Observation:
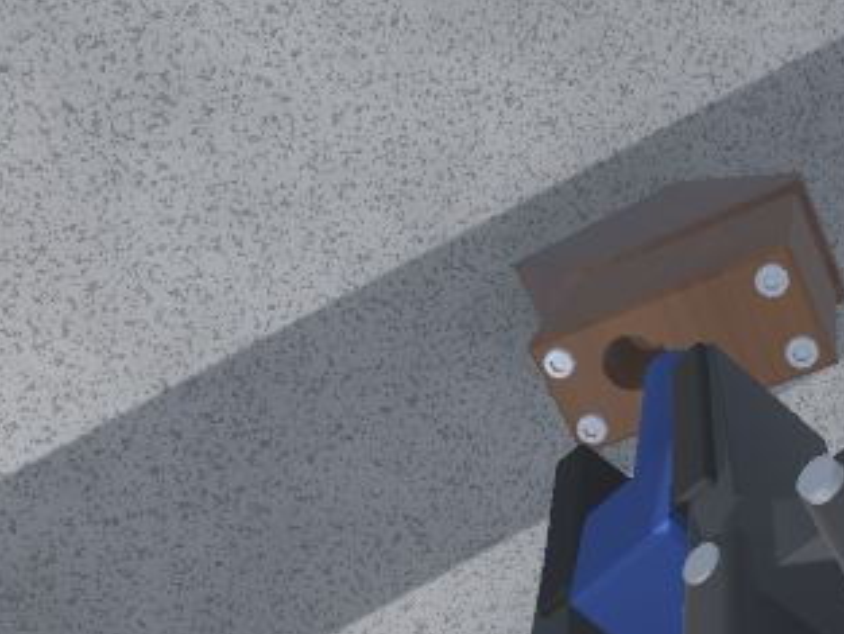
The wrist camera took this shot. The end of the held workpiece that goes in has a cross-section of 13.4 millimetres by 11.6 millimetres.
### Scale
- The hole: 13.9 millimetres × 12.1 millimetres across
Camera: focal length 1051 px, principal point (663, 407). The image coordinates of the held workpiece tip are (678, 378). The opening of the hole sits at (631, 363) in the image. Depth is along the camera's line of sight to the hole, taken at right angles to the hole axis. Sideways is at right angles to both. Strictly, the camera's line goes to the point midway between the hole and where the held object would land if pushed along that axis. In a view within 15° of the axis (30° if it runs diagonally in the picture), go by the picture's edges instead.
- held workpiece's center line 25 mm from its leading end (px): (675, 441)
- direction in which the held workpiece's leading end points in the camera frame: [0.03, -0.41, 0.91]
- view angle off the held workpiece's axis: 22°
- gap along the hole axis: 29.5 mm
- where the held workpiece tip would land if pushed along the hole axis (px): (697, 325)
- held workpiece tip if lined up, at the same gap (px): (603, 420)
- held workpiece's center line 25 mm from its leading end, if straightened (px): (657, 438)

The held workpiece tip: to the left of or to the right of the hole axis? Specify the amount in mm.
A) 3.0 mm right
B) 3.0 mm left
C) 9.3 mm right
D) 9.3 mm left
C

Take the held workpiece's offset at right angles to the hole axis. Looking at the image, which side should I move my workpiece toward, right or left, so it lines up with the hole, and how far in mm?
Left, 9.3 mm

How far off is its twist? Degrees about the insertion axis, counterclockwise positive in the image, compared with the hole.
+20

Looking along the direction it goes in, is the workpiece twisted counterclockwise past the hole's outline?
Yes.

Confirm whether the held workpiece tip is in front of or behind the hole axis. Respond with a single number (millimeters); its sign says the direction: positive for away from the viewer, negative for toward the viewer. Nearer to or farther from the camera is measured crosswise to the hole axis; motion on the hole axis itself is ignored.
-13.1

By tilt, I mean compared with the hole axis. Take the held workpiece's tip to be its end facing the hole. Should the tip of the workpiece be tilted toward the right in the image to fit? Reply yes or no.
yes
